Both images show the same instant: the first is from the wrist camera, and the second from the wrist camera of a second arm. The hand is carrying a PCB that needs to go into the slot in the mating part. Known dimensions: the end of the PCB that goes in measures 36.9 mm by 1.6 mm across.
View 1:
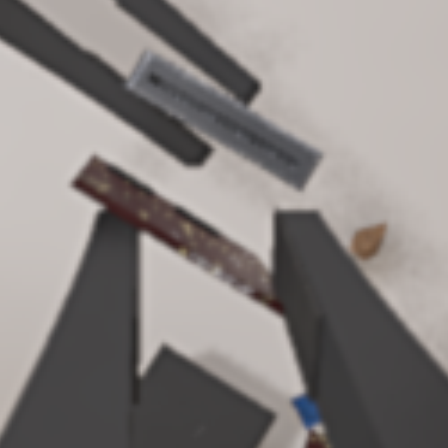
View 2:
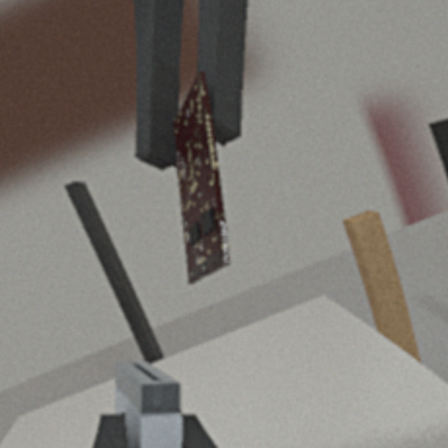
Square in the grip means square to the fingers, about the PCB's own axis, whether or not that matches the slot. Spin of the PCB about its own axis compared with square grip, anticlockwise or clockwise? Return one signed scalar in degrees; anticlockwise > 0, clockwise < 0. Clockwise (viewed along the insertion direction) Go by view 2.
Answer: -32
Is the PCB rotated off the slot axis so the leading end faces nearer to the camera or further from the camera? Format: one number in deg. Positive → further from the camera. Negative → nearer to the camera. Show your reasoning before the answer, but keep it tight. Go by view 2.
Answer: If it were straight, the PCB would be seen about 92° from end-on
It's seen about 97° from end-on
Its back end leans 97 - 92 = 5° further from the camera, so its leading end points nearer to the camera
=> -5
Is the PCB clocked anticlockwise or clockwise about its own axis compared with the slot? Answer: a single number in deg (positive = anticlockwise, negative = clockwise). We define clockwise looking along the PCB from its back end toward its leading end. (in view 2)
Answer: -2
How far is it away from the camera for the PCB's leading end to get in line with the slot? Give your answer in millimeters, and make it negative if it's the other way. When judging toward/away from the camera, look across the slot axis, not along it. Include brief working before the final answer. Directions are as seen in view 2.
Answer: Leading end at (207, 275), slot at (143, 370)
Gap along the axis ≈ 25.4 mm
Pushed straight in, it lands at (207, 367)
Its miss has a component of 2.6 px further from the camera
Scale that way ≈ 0.49 px/mm
Offset = 2.6 / 0.49 = 5.3 mm
=> -5.3
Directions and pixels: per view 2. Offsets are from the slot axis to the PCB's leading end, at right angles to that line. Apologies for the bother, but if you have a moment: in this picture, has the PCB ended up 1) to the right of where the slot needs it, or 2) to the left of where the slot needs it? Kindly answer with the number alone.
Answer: 1
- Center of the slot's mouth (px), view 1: (223, 120)
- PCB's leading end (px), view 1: (174, 208)
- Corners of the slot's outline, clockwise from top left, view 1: (151, 72), (300, 160), (295, 168), (146, 80)
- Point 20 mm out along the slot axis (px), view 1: (219, 122)
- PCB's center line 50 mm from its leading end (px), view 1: (186, 249)
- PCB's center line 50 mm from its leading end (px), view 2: (187, 110)
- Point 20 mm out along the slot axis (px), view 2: (142, 295)
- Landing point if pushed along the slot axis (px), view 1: (184, 195)
